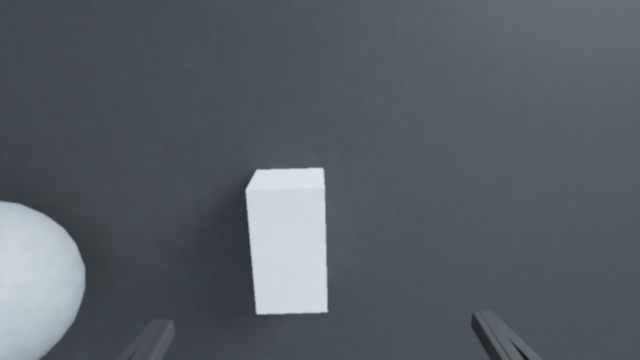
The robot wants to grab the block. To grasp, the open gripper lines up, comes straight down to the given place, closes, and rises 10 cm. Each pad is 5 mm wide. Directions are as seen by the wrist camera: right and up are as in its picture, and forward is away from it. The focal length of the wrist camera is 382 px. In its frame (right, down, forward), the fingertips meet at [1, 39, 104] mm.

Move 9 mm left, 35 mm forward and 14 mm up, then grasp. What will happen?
It's held firmly, and lifts cleanly.

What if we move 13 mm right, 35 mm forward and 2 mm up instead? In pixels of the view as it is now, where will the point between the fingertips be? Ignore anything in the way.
[358, 281]

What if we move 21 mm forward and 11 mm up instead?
[322, 263]

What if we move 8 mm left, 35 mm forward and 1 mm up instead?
[300, 283]
